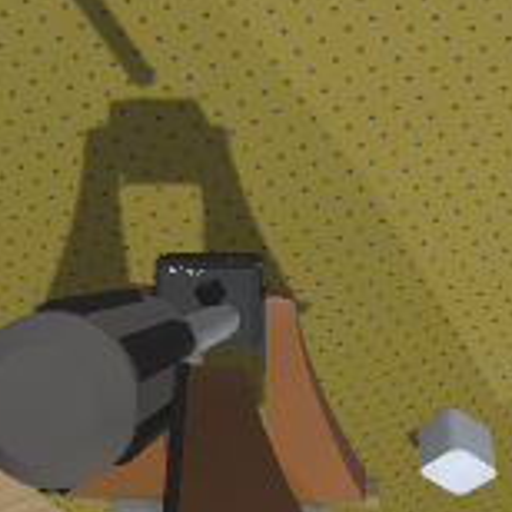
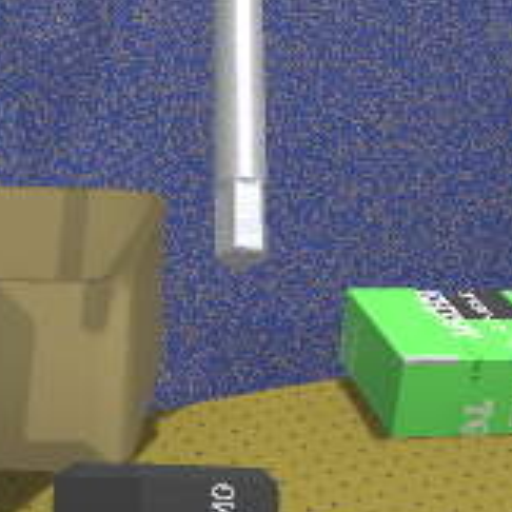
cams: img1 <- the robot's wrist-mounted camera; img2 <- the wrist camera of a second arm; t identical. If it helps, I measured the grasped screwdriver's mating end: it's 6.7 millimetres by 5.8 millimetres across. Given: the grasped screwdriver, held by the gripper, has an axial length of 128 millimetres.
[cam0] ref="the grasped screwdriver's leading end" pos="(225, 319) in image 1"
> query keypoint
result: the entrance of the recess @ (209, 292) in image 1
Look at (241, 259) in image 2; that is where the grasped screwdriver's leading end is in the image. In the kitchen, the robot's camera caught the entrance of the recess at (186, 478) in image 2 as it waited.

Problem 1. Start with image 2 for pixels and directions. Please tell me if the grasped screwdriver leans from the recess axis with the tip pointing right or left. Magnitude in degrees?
4 degrees right
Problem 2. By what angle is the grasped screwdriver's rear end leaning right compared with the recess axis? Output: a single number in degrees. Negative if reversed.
-4
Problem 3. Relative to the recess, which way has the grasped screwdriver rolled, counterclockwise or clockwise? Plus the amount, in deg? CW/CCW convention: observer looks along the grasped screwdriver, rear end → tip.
Hard to tell from this view: probably between 16 degrees counterclockwise and 44 degrees counterclockwise. I'd look again from closer, or from another side.
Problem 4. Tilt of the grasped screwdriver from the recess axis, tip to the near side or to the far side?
Near side
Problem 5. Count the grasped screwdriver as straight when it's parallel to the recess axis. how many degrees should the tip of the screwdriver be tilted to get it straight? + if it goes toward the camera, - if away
-4°
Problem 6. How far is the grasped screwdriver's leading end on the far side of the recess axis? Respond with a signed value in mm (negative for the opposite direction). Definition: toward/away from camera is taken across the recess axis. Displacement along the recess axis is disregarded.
-3.3
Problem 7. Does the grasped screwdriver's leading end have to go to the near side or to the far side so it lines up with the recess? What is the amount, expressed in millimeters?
3.3 mm to the far side
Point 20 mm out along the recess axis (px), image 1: (202, 301)
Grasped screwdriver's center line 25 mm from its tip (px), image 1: (206, 327)
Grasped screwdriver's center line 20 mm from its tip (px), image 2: (239, 123)
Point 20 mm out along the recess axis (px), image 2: (195, 323)
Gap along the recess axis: 27.8 mm
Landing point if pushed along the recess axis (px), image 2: (229, 477)
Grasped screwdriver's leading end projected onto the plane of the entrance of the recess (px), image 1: (233, 304)
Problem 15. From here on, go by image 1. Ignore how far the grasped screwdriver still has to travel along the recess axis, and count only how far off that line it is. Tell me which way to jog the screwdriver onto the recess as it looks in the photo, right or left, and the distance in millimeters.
Left, 5.5 millimeters
